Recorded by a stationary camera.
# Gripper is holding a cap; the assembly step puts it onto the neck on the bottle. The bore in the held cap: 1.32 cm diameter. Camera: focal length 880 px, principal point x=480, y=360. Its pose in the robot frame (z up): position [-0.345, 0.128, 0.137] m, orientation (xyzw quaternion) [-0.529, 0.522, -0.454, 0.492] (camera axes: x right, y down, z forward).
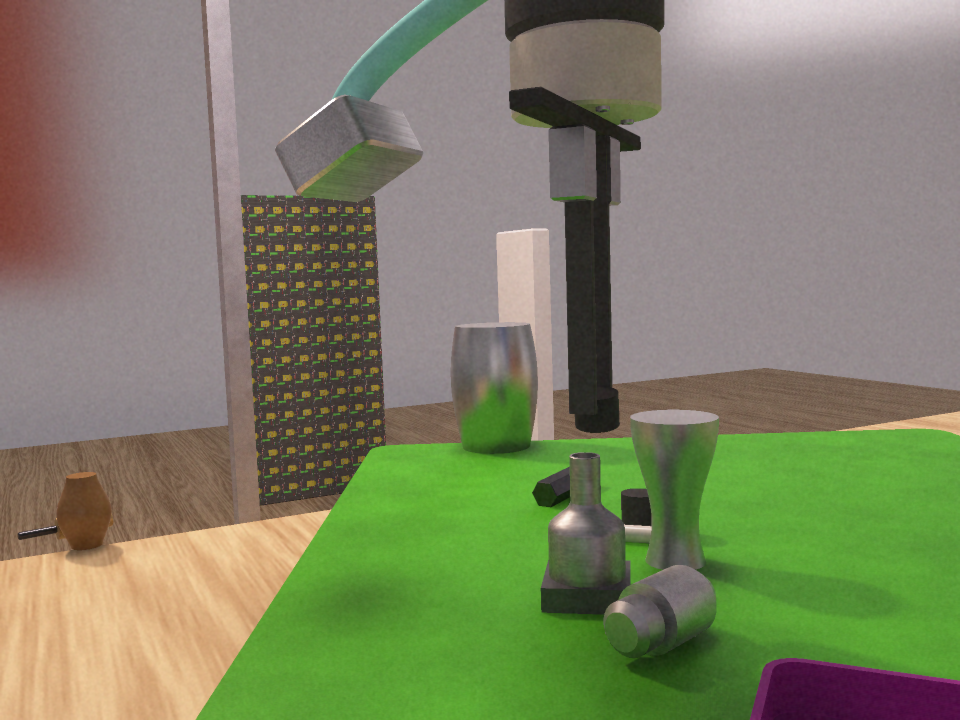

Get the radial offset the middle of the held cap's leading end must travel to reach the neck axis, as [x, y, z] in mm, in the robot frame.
[-1.4, 5.3, 0.0]
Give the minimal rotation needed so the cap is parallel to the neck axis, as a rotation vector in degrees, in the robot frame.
[2, 9, 0]
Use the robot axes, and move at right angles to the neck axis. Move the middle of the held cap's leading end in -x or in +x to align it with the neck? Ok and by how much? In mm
-x, 1.4 mm
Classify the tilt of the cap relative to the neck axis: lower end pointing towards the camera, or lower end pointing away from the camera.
away
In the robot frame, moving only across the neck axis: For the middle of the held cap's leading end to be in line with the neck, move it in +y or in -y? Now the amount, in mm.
+y, 5.3 mm
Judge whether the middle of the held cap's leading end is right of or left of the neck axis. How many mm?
right, 5.2 mm
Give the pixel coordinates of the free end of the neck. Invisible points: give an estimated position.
x=584, y=455
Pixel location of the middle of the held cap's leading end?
x=597, y=425
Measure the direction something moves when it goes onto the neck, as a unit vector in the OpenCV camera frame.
[0.03, 0.99, 0.10]
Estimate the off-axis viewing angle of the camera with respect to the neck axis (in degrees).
78 deg
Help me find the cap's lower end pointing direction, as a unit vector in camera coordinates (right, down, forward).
[0.08, 0.96, 0.26]
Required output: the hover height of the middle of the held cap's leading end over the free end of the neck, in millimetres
11.4 mm
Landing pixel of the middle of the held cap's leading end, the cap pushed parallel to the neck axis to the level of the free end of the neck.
x=598, y=454
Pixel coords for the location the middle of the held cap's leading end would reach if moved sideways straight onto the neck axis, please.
x=584, y=426
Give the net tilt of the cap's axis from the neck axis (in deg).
10 deg
